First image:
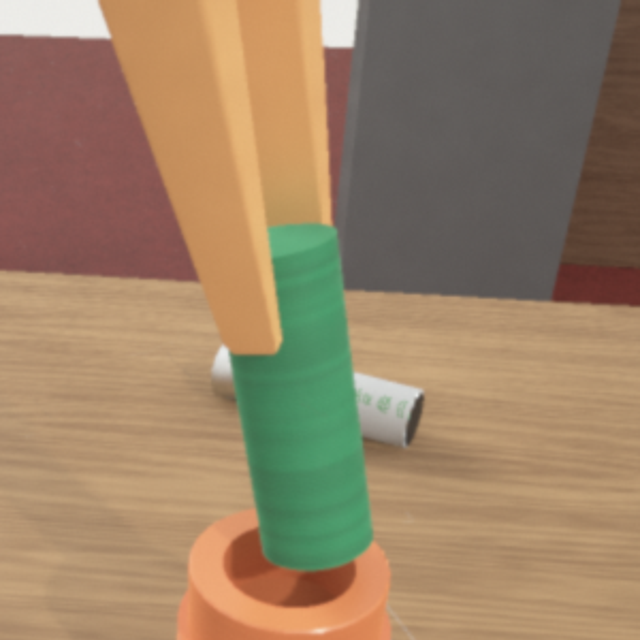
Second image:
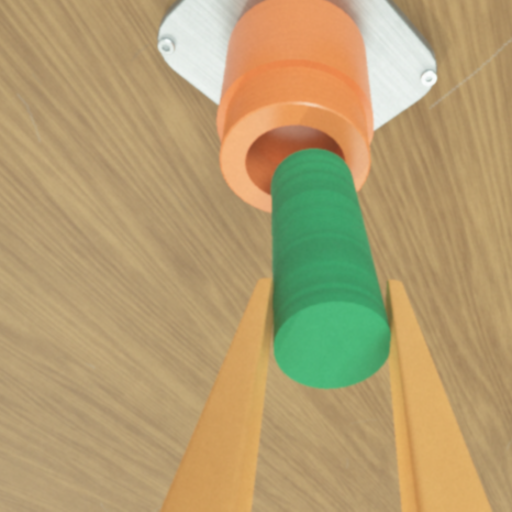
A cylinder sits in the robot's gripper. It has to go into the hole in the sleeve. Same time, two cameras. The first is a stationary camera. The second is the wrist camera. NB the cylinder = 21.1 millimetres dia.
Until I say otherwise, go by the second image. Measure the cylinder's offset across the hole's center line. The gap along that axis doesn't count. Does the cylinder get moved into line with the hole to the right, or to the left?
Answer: left
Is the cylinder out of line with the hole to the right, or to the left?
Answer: right
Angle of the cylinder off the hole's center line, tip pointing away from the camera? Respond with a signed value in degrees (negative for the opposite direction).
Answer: 15
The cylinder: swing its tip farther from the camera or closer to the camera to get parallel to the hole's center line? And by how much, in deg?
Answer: 15 deg closer
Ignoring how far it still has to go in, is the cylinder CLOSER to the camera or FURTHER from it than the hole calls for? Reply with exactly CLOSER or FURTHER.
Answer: FURTHER
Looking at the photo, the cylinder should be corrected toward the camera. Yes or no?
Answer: Yes
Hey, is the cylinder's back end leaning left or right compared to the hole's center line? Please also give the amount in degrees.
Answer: 3 deg right
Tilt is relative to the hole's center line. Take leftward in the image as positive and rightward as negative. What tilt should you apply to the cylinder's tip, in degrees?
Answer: -3°
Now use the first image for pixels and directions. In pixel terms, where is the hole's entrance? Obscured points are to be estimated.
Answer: (289, 564)
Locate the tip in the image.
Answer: (317, 541)
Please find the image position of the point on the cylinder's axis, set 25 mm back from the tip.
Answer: (299, 421)
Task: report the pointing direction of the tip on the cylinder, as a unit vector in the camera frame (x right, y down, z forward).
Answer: [0.19, 0.88, 0.44]
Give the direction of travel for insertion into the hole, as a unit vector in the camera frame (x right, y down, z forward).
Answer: [-0.01, 0.80, 0.59]
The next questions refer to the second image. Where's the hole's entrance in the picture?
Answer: (295, 165)
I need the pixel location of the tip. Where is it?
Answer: (312, 186)
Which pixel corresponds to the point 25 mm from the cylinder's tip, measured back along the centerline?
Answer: (319, 242)
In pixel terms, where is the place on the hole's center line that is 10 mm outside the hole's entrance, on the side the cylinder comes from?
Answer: (295, 193)
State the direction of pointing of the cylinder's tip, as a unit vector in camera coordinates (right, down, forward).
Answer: [-0.07, -0.57, 0.82]
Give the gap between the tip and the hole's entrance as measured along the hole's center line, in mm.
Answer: 3.9
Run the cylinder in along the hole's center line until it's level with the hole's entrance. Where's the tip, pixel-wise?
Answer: (312, 176)
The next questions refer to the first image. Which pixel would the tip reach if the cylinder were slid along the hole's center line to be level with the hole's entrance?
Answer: (315, 557)
